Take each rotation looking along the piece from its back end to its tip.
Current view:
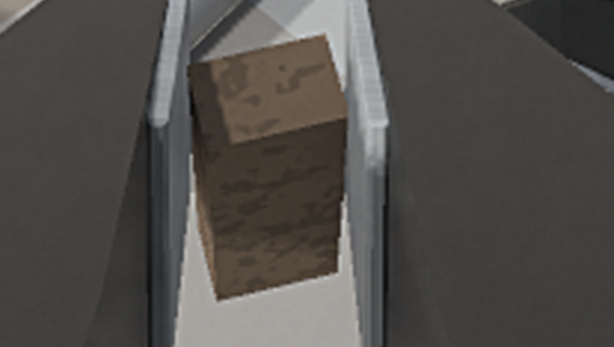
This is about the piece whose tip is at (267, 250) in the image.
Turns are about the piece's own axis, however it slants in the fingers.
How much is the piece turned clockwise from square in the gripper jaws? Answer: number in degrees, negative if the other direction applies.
-14.3
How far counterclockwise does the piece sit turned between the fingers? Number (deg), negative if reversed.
14.3
